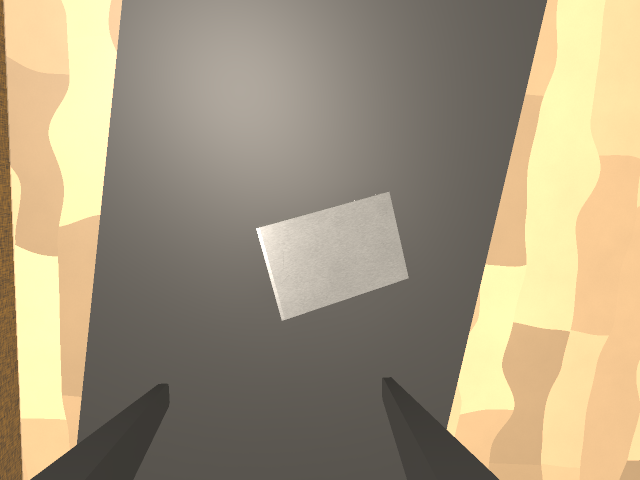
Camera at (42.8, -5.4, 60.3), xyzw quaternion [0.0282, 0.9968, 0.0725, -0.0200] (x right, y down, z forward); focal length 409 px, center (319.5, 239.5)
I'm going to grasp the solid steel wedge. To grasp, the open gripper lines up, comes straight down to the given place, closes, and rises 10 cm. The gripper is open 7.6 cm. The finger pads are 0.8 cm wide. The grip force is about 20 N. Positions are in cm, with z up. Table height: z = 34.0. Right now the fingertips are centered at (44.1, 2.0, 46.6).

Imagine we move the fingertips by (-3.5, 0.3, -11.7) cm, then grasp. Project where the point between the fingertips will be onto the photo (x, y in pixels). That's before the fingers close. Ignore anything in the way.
(342, 299)

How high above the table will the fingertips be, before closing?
0.8 cm

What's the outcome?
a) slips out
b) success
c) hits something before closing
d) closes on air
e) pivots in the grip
c

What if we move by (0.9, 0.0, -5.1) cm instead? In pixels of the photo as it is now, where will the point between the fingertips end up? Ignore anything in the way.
(264, 338)

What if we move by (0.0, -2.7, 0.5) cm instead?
(269, 323)

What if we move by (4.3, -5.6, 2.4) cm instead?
(103, 254)

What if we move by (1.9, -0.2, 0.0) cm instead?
(221, 387)
